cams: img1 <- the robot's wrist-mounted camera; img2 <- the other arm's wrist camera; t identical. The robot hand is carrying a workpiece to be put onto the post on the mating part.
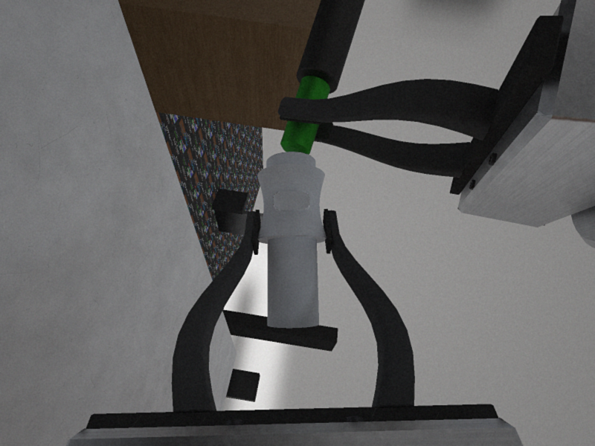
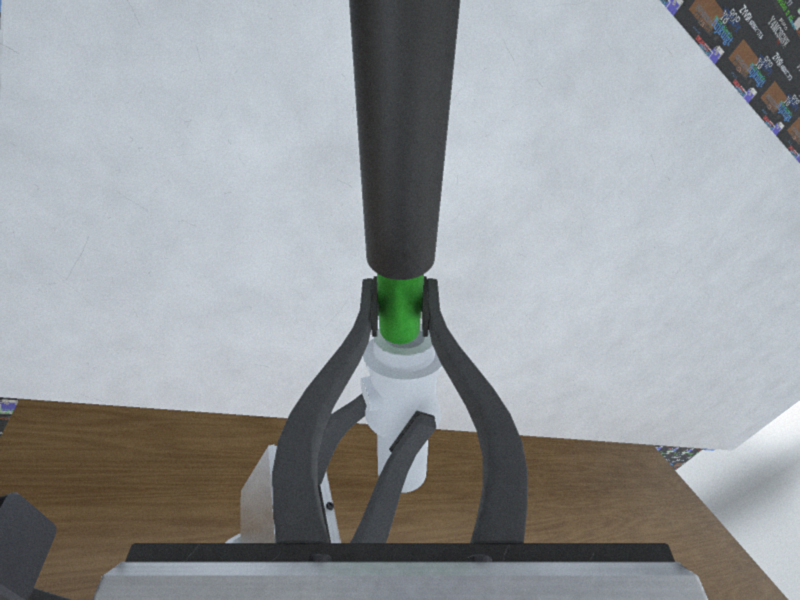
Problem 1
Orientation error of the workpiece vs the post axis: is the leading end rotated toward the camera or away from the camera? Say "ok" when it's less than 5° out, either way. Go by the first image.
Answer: away

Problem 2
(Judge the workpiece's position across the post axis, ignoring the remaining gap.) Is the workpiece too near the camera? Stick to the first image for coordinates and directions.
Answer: No

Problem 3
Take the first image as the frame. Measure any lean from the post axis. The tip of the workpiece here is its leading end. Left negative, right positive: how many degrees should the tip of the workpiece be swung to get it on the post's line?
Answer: 17.5°

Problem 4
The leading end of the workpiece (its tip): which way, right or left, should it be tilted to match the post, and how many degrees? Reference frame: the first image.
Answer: Right, 17.5°
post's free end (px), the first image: (294, 151)
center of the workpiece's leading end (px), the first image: (291, 162)
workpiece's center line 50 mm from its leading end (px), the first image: (292, 252)
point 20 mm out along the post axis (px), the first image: (282, 186)
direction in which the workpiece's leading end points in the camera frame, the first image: [-0.02, -0.98, 0.20]
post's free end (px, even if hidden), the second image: (399, 330)
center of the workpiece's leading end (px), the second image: (404, 336)
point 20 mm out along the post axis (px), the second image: (399, 357)
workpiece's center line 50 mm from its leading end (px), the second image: (403, 421)
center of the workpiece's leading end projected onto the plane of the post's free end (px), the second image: (404, 329)
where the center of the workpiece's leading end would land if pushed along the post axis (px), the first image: (293, 153)
